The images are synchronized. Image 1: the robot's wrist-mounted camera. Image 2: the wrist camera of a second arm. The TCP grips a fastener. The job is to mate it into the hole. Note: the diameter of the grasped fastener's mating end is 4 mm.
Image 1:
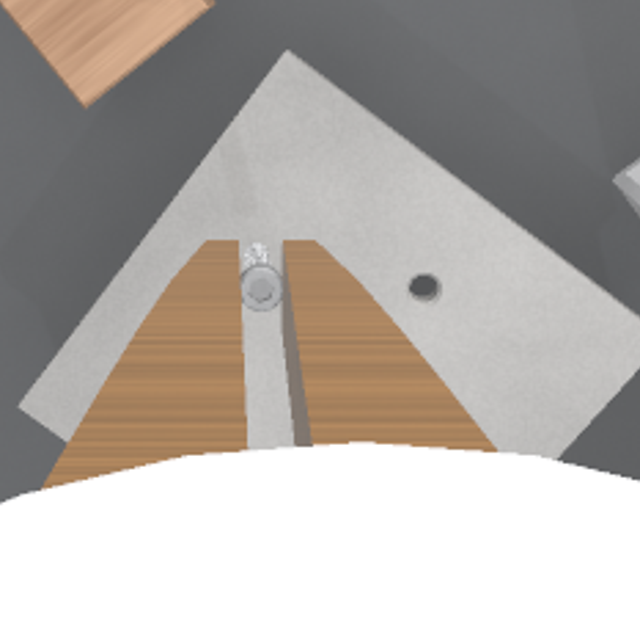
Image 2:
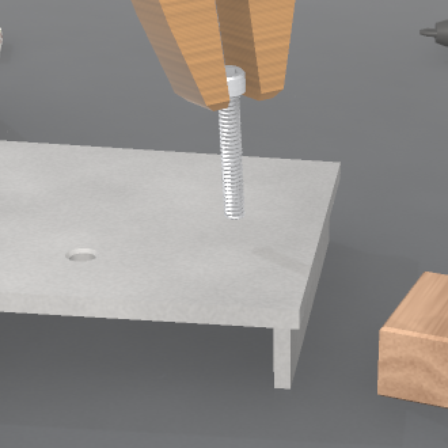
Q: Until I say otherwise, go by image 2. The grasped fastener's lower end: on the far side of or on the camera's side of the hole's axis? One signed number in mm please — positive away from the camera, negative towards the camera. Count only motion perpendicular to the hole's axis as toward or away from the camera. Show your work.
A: Image 2: tip at (234, 215), hole at (82, 254)
Image 1: tip at (256, 254), hole at (424, 290)
Let g be the gap along the axis, d the offset away from image 2's camera, and s the offset to the right in image 2
s ≈ 28.0 mm
In image 2 it looks 5.8 mm out along the axis: 0.92 g + 0.4 d - 0.03 s = 5.8
In image 1 it looks -24.2 mm across the axis (right is positive): -0.64 d - 0.77 s = -24.2
Solving: g = 5.4 mm, d = 4.1 mm
=> 4.1
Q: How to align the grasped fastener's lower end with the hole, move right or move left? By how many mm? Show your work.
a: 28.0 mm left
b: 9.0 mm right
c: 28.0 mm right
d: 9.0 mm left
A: Tip at (234, 215), hole at (82, 254)
Gap along the axis ≈ 5.3 mm
Pushed straight in, it lands at (235, 241)
Its miss has a component of 153.5 px right
Scale that way ≈ 5.49 px/mm
Offset = 153.5 / 5.49 = 28.0 mm
=> a
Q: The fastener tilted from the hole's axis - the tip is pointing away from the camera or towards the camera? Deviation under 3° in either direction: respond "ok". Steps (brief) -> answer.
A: Tip at (234, 215)
20 mm back along its center line: (229, 117)
If it were straight, that would be at (231, 112)
The difference has a component of 4.5 px towards the camera
At about 1.72 px/mm, that's 4.5 / 1.72 = 2.6 mm
Its back end leans asin(2.6 / 20) = 7° that way, so its tip points away from the camera
=> Away
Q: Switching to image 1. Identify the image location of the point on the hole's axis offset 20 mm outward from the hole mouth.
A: (435, 331)
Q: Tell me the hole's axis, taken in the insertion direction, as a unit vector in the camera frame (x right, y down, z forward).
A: [0.08, -0.22, 0.97]
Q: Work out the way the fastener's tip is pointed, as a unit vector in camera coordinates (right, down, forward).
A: [0.01, -0.12, 0.99]
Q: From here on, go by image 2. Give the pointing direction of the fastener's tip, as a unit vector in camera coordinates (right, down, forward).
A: [-0.07, 0.80, 0.60]
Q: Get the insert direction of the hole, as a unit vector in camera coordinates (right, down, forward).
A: [-0.07, 0.87, 0.49]
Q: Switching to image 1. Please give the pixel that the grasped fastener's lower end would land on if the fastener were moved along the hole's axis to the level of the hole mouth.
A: (258, 245)
